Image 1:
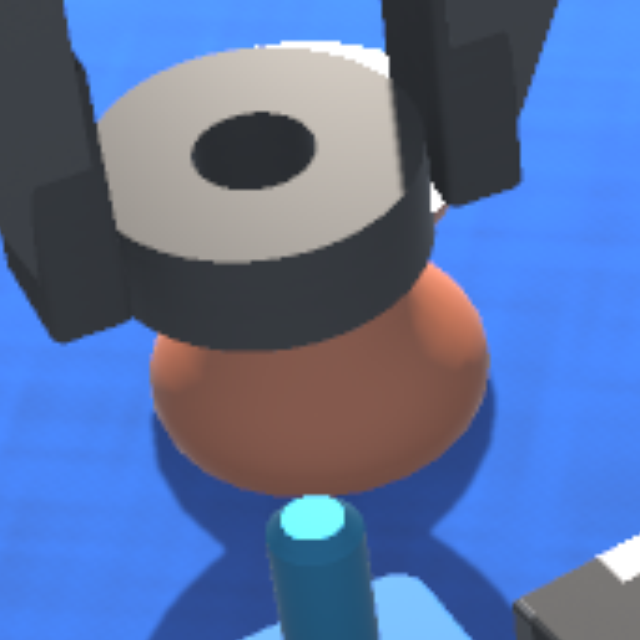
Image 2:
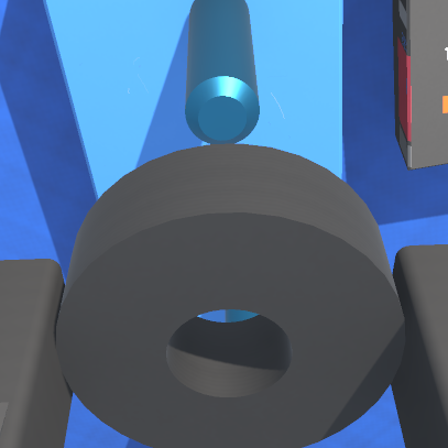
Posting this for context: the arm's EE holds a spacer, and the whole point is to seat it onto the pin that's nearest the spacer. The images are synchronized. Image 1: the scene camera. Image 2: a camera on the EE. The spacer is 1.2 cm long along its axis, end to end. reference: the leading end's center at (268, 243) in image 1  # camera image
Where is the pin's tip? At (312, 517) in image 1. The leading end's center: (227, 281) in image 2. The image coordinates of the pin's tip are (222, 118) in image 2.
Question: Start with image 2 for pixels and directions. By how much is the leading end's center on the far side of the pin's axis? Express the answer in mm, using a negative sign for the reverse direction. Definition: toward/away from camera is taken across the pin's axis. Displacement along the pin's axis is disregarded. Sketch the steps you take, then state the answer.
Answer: Image 2: leading end at (227, 281), pin at (222, 118)
Image 1: leading end at (268, 243), pin at (312, 517)
Let g be the gap along the axis, d the offset away from image 2's camera, and s the offset to the right in image 2
s ≈ -0.1 mm
In image 2 it looks 17.3 mm out along the axis: 0.47 g + 0.88 d = 17.3
In image 1 it looks 28.2 mm out along the axis: 0.73 g - 0.65 d + 0.2 s = 28.2
Solving: g = 38.1 mm, d = -0.7 mm
So: -0.7
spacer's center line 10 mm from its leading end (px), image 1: (255, 163)
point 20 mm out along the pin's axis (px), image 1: (291, 381)
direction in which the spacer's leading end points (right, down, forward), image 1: [0.04, 0.61, 0.79]
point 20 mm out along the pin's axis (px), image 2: (224, 194)
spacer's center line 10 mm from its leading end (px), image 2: (228, 344)
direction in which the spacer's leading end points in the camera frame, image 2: [0.02, -0.69, 0.72]
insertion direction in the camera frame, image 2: [0.02, -0.69, 0.72]
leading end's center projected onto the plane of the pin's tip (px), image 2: (221, 115)
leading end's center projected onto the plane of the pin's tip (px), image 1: (310, 515)
